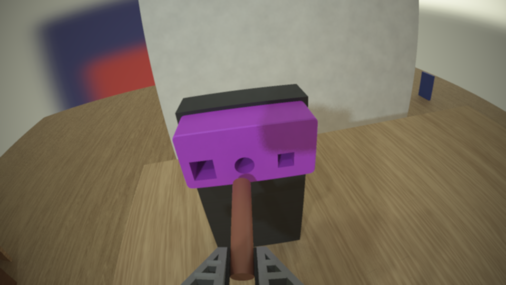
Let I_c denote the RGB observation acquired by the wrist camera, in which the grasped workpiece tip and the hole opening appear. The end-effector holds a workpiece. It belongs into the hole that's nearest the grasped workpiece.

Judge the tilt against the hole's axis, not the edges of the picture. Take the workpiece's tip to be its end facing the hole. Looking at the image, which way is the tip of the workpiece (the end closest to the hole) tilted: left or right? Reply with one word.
right
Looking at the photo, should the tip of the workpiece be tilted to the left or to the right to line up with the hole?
To the left.
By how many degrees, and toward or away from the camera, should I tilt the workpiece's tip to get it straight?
6 degrees, away from the camera.
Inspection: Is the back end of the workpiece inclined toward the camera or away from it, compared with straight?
The back end is inclined 6° away from the camera.
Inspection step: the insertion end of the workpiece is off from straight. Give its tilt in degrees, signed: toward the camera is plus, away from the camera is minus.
6°
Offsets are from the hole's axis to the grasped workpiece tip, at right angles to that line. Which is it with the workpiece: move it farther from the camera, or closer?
Move it closer to the camera, 7 mm.
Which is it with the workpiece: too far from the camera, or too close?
Too far from the camera, 7 mm.
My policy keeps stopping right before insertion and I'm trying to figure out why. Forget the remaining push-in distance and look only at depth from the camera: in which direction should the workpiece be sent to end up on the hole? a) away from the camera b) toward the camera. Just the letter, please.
b
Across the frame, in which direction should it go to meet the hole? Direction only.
right
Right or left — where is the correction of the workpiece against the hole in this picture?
Right
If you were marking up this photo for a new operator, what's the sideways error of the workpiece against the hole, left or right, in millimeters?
Left, 3 mm
